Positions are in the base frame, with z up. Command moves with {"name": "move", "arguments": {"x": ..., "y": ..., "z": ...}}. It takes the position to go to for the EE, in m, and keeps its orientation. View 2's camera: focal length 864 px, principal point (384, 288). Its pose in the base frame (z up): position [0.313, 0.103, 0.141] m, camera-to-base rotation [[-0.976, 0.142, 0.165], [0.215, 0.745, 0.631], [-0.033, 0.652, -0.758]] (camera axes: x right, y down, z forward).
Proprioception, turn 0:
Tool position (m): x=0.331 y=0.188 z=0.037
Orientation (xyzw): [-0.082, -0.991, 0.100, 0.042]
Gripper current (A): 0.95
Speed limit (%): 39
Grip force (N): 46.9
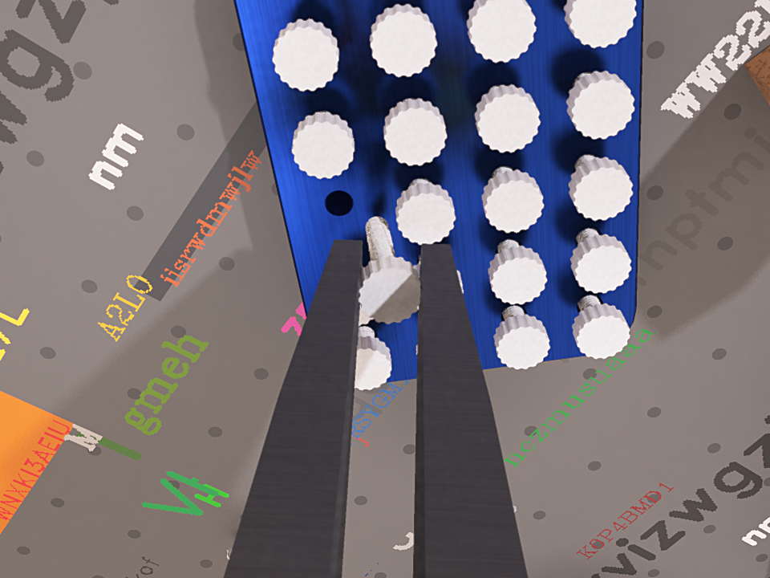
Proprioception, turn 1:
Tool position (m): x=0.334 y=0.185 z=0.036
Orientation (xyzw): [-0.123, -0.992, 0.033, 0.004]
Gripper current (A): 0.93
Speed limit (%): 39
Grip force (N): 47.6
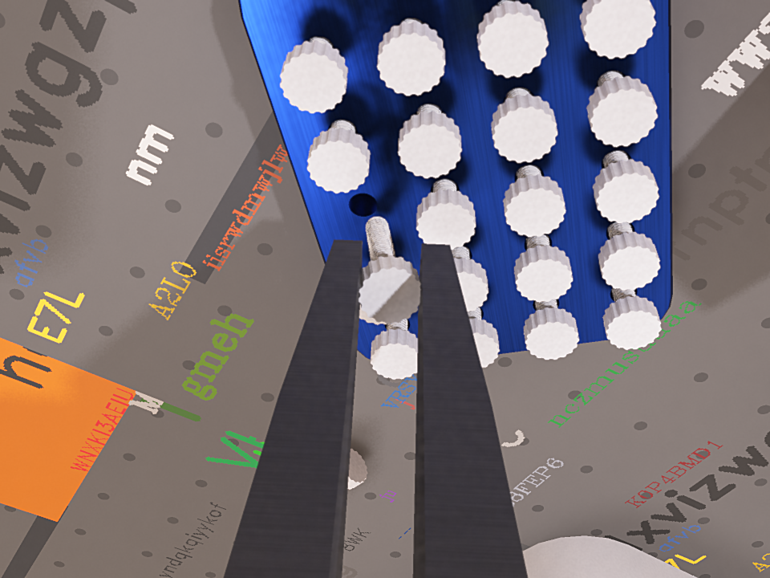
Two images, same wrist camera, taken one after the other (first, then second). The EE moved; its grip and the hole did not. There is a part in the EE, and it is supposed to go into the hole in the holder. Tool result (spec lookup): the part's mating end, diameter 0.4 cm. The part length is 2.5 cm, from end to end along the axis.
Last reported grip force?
47.6 N
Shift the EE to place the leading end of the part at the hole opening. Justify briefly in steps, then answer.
Now at x=0.334 y=0.185 z=0.036
Move by x=0.002 y=-0.002 z=-0.004
x: 0.334 + 0.002 = 0.336
y: 0.185 - 0.002 = 0.183
z: 0.036 - 0.004 = 0.032
Final answer: {"name": "move", "arguments": {"x": 0.336, "y": 0.183, "z": 0.032}}
